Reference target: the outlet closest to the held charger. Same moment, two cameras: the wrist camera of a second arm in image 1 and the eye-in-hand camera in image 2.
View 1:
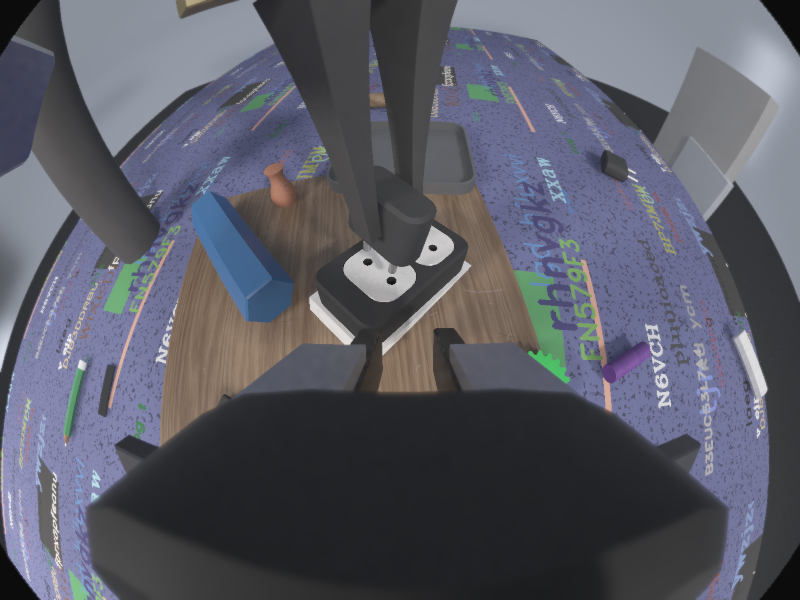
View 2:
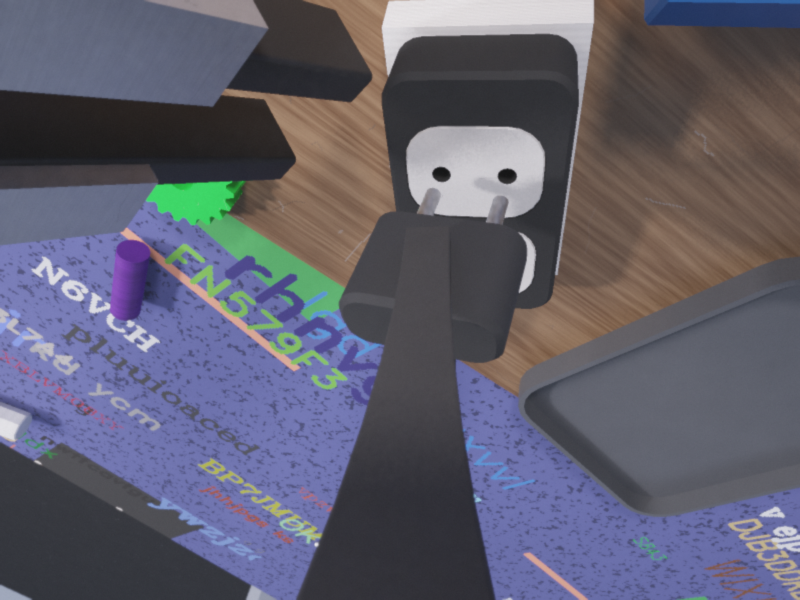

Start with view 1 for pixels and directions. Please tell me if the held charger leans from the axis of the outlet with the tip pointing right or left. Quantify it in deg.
Left, 7.3°

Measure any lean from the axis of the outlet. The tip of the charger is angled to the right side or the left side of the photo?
It is angled to the left side.

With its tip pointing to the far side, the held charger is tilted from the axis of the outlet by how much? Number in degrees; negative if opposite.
+3.8

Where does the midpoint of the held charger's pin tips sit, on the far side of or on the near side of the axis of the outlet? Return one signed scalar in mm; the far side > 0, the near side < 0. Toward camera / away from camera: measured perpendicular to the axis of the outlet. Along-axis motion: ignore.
-1.2
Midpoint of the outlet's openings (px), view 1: (379, 271)
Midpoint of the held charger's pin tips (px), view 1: (379, 260)
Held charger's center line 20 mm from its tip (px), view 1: (384, 234)
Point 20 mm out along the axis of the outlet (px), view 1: (379, 246)
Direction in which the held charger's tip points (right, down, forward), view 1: [-0.18, 0.49, 0.85]
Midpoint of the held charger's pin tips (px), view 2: (467, 196)
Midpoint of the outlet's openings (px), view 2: (474, 175)
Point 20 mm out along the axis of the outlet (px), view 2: (466, 220)
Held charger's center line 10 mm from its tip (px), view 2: (458, 220)
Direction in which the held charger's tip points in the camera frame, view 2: [0.31, -0.76, 0.58]
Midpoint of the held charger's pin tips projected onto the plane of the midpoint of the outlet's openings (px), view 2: (471, 172)
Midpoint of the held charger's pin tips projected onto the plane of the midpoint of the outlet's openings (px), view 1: (379, 272)
